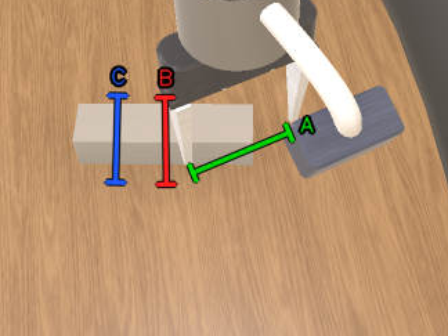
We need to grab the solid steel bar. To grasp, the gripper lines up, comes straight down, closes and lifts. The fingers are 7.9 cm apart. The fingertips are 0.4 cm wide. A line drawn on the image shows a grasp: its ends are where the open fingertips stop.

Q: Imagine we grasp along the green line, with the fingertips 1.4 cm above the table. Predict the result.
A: It slips out as the fingers close.
